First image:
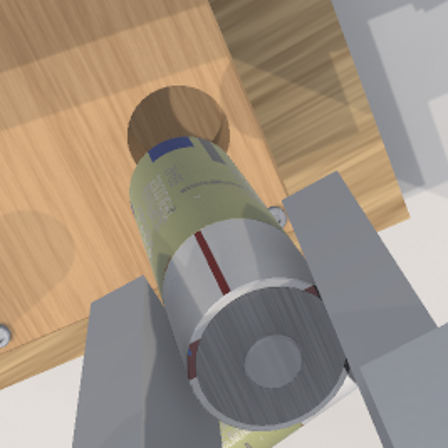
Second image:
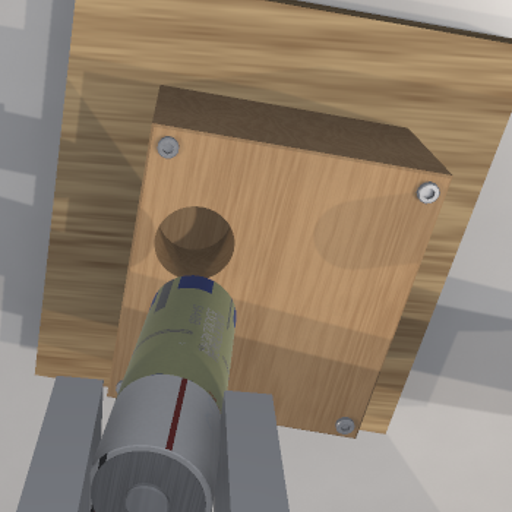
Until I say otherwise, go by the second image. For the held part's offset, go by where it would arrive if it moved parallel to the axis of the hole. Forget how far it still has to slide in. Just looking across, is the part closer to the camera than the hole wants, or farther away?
farther away

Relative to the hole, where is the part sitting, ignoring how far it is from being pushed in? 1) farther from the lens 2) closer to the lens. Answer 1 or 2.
1

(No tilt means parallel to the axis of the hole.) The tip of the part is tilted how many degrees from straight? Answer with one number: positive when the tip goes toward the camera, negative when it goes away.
-3.0°

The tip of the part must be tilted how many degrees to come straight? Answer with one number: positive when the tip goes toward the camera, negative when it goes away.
+3.0°

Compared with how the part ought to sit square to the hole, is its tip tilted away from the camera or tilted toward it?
Away from the camera

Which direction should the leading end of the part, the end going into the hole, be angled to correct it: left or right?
left

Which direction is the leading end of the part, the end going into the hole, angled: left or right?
right

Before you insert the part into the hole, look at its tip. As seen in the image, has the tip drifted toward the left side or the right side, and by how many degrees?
The right side, 5.8 degrees
